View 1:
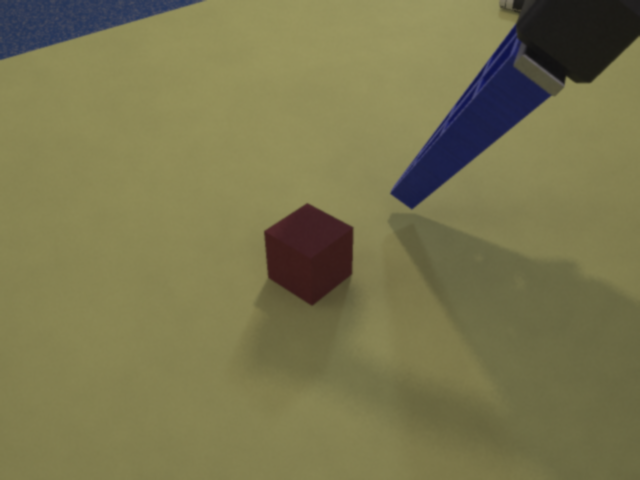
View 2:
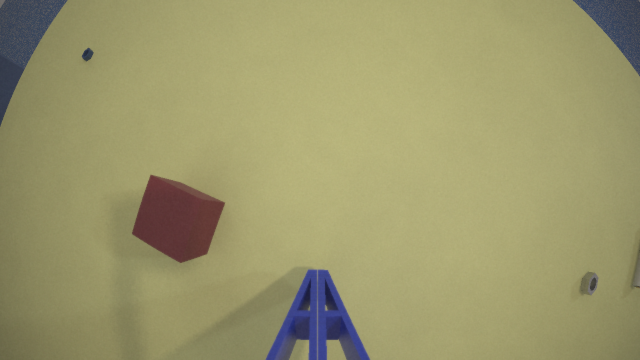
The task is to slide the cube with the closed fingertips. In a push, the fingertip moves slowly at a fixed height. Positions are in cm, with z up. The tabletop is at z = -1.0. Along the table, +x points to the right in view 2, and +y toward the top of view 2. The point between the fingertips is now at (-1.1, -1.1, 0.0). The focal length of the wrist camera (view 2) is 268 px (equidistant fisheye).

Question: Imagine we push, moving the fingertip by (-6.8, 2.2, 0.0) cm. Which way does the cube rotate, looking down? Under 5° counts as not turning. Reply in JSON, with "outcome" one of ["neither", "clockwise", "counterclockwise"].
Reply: {"outcome": "clockwise"}
